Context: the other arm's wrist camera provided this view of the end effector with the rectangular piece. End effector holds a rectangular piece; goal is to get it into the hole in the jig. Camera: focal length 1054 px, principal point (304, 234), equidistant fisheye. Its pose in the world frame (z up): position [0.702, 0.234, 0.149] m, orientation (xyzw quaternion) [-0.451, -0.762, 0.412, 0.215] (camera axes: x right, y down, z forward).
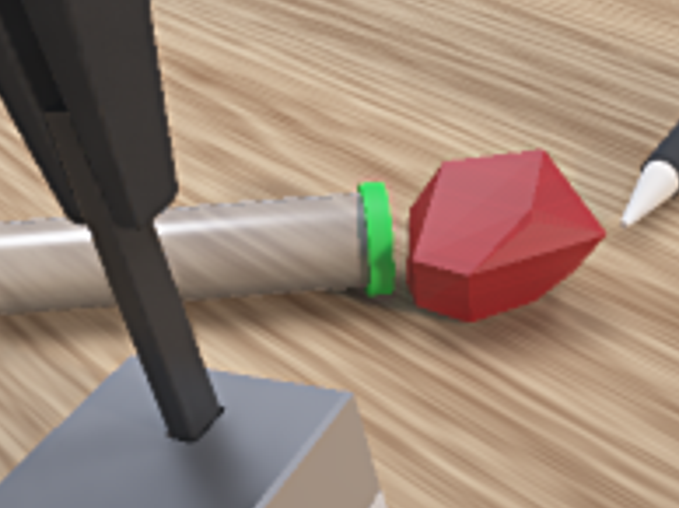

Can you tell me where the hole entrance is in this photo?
(195, 421)
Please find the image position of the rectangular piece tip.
(195, 421)
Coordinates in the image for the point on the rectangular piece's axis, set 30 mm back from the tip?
(136, 266)
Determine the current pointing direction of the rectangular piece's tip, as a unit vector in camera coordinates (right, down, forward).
[0.24, 0.86, 0.46]
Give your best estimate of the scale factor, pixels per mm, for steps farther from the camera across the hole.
3.5
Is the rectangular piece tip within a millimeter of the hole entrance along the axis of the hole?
yes
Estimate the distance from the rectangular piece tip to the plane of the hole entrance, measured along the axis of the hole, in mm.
0.2 mm
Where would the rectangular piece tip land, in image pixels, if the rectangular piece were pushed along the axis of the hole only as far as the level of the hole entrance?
(195, 421)
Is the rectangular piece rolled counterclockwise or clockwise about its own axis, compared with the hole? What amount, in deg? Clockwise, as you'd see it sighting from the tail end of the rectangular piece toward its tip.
Can't tell exactly from this view: somewhere between 4.0° clockwise and 24.0° counterclockwise. A closer look or another angle would help.
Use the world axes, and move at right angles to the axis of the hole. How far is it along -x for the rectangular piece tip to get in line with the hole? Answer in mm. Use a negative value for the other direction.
0.0
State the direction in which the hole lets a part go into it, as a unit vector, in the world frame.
[0.00, 0.23, -0.97]
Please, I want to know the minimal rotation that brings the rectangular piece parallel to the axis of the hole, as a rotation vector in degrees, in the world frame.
[0, 0, 0]
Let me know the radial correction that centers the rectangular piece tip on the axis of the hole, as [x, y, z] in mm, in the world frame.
[0.0, 0.0, 0.0]
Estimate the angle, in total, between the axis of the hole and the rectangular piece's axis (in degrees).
0.3°
